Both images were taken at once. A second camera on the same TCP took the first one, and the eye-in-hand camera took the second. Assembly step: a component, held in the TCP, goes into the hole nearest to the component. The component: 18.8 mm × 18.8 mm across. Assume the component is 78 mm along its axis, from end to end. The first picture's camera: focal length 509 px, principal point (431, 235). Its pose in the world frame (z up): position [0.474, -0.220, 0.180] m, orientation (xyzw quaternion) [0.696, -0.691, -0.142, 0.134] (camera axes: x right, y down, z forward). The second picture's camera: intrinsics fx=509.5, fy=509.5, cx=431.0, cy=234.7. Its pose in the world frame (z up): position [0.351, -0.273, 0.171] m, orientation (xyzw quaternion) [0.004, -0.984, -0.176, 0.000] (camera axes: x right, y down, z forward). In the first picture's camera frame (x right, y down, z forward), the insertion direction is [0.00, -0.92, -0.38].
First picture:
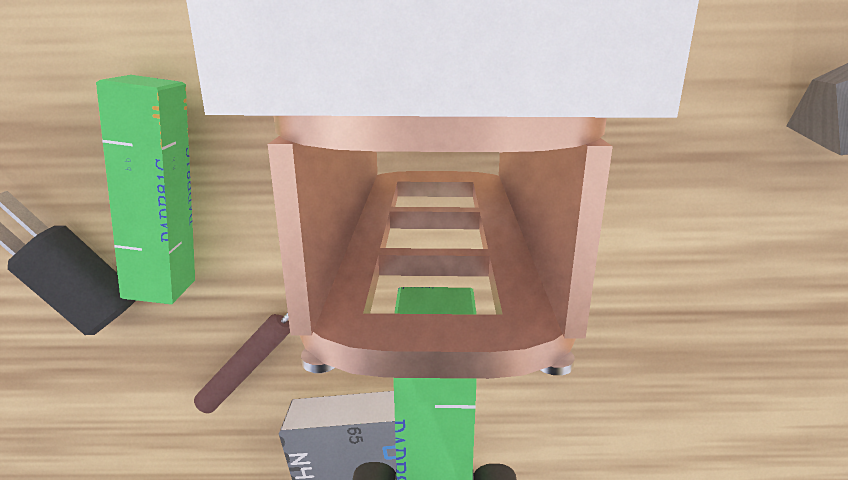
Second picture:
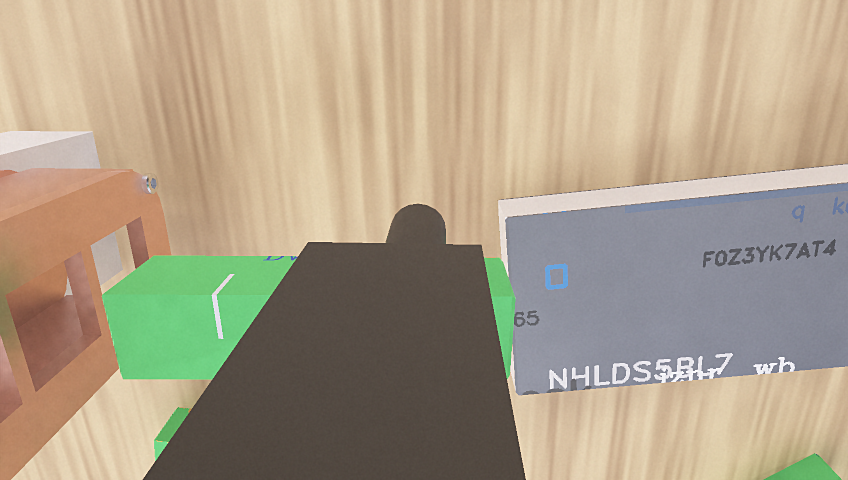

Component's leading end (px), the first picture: (435, 304)
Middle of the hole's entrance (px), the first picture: (434, 246)
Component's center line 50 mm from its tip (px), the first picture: (434, 465)
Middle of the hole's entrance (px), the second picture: (59, 317)
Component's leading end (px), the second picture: (135, 314)
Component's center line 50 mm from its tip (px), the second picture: (373, 315)
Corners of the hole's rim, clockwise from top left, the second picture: (5, 295), (80, 251), (101, 334), (35, 392)
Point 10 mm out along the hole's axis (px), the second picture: (107, 318)
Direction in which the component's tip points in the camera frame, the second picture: [-1.00, -0.01, 0.00]
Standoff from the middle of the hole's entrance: 15.2 mm
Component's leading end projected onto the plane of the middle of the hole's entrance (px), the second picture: (62, 313)
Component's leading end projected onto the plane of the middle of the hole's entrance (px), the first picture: (435, 245)

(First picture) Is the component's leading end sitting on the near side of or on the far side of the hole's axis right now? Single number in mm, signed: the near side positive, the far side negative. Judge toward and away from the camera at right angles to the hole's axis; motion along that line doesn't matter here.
-1.1

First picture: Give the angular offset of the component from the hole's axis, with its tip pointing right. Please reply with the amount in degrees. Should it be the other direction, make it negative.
0

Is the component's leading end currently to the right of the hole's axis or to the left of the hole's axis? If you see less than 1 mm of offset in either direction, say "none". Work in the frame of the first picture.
none

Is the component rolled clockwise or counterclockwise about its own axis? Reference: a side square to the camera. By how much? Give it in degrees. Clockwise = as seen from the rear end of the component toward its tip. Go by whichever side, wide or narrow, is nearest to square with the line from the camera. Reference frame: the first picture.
0 degrees

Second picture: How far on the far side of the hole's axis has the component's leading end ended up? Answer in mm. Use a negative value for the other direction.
0.8

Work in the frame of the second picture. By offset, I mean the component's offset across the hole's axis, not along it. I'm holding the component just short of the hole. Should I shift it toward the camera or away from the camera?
I should shift it toward the camera.
